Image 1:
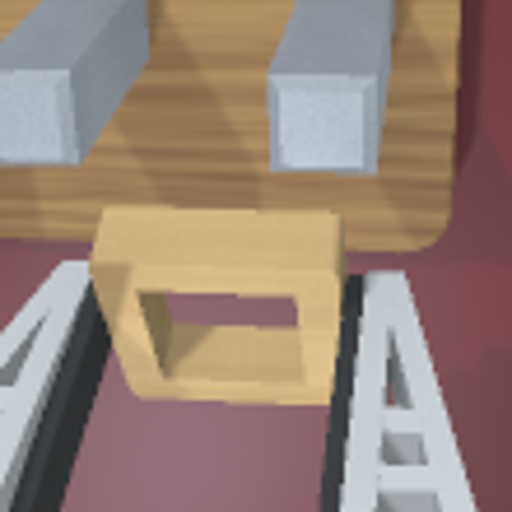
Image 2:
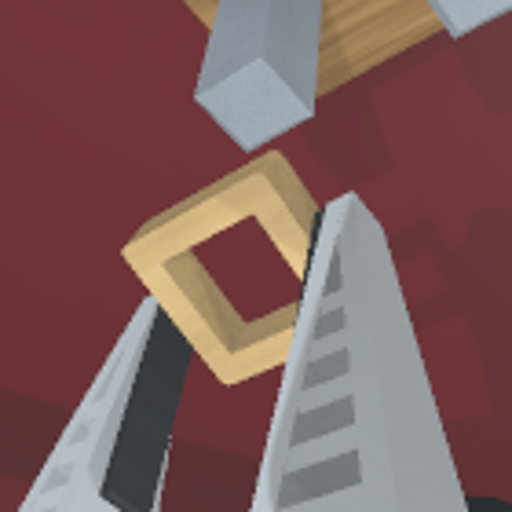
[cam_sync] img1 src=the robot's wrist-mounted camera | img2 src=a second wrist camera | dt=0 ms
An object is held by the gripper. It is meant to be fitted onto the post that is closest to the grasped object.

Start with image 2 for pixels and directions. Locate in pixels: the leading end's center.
(257, 259)
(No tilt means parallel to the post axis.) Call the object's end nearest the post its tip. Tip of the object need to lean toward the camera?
Yes
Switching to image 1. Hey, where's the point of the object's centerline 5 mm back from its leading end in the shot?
(228, 317)
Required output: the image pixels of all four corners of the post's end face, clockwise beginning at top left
(278, 91), (362, 93), (362, 168), (281, 166)
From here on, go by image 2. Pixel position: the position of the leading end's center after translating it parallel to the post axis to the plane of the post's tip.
(276, 96)
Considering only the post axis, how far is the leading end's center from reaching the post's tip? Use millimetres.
42 mm
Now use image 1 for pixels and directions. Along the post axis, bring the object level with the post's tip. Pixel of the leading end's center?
(281, 132)
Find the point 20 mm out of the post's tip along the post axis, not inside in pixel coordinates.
(305, 192)
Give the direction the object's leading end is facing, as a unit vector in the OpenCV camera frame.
[0.01, -0.78, 0.62]
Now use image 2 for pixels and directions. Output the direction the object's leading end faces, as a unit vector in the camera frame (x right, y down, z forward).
[0.12, -0.47, 0.87]
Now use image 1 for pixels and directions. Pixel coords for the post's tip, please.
(321, 130)
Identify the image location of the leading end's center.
(233, 283)
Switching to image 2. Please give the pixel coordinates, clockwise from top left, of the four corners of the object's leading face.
(140, 224), (278, 146), (379, 295), (240, 356)
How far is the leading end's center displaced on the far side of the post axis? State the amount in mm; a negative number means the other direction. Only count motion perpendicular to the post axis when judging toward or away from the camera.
-5
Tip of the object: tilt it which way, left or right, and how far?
14° to the left
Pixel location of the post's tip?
(252, 112)
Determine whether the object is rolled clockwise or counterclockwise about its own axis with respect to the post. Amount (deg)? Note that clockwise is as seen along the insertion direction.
0°
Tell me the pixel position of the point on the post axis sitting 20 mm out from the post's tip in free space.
(242, 181)
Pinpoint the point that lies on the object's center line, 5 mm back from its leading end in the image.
(247, 276)
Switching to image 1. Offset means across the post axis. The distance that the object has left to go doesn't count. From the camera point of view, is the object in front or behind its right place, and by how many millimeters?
Behind, 2 mm
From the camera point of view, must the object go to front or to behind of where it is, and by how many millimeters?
To front, 2 mm
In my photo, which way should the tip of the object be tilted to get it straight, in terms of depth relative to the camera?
Away from the camera
